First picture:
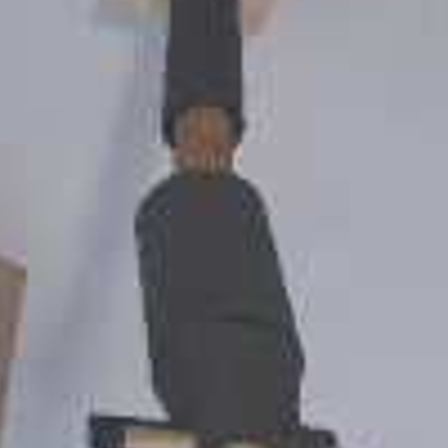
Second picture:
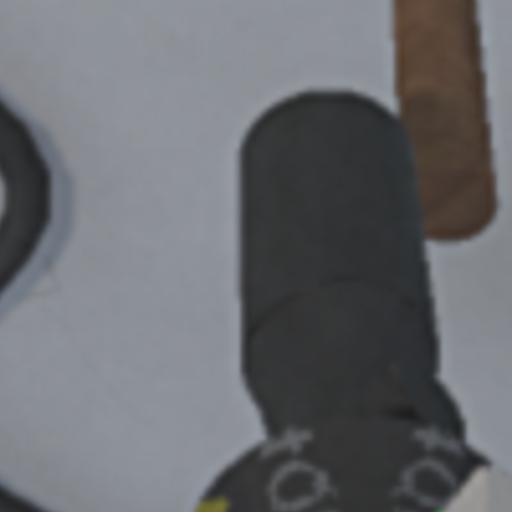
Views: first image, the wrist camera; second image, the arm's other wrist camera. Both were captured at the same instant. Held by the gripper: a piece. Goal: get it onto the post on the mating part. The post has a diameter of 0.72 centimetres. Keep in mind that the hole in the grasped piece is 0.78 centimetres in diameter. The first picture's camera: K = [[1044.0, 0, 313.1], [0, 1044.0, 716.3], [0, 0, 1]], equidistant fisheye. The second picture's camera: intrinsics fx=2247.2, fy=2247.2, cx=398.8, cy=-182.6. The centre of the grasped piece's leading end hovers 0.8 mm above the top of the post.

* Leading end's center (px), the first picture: (200, 220)
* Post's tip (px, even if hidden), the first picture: (202, 294)
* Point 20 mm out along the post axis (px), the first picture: (203, 435)
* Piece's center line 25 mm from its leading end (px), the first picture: (232, 398)
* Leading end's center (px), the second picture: (325, 160)
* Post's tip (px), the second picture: (449, 206)
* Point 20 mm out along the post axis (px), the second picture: (464, 408)
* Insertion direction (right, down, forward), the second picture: [-0.03, -0.52, 0.85]
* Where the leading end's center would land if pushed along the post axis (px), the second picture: (325, 153)
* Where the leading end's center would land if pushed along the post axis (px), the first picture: (200, 215)
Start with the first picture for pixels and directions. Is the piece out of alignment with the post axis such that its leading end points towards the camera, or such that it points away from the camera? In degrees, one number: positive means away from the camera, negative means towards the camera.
1
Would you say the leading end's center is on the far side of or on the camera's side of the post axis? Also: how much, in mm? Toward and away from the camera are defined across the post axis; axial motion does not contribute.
Camera's side, 10 mm
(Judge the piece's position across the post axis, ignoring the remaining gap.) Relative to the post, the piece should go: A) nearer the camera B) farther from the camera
B
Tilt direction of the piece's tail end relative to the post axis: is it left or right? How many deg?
Right, 6°
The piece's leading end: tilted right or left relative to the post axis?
Left
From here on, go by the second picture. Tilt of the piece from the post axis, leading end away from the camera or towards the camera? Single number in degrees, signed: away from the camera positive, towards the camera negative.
5
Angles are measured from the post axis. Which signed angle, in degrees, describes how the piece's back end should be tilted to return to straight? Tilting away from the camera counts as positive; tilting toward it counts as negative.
+5°
